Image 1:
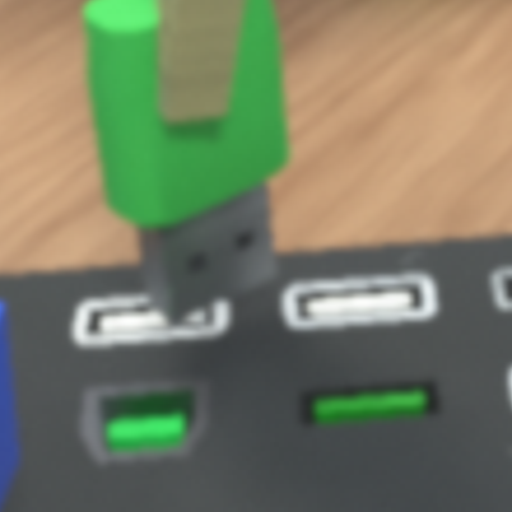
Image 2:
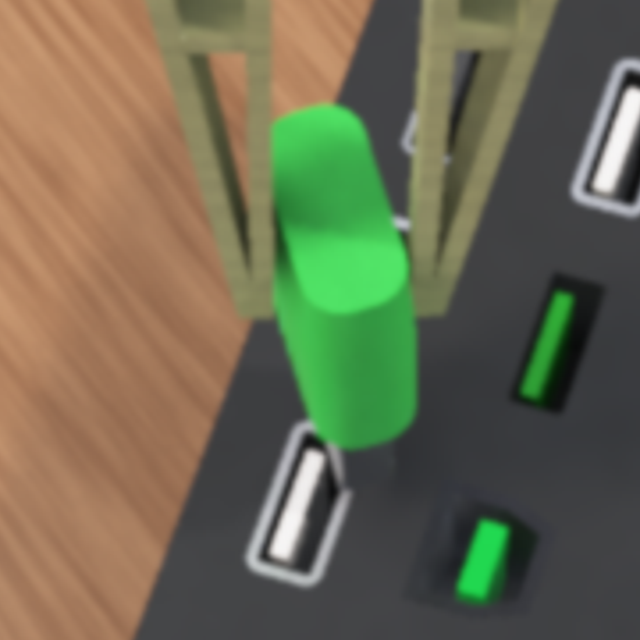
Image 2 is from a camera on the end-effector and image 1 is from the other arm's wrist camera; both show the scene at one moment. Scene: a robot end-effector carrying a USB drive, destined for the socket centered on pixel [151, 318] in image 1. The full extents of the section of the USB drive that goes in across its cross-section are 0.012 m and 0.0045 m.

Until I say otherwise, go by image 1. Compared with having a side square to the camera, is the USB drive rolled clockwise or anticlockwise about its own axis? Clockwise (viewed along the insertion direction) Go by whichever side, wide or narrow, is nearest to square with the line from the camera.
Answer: anticlockwise

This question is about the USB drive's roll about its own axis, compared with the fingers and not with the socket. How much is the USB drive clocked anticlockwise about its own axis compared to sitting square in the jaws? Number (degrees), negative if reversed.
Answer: 15.5

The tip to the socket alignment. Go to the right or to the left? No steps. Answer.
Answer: left

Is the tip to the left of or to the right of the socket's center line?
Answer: right

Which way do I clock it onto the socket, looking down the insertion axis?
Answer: Clockwise

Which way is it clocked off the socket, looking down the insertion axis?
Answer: Counterclockwise

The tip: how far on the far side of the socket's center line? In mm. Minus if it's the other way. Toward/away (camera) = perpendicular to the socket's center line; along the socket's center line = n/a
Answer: -2.2

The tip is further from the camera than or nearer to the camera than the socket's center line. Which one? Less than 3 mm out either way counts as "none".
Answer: none
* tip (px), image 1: (213, 292)
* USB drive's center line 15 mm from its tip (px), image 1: (196, 155)
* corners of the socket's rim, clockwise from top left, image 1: (86, 307), (217, 297), (217, 328), (83, 339)
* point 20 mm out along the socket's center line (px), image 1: (125, 137)
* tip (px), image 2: (348, 421)
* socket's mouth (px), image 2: (307, 503)
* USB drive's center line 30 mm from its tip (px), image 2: (333, 217)
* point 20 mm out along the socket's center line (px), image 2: (293, 384)
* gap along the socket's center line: 3.6 mm
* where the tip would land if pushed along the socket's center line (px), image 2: (349, 442)
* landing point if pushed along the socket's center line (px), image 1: (216, 322)
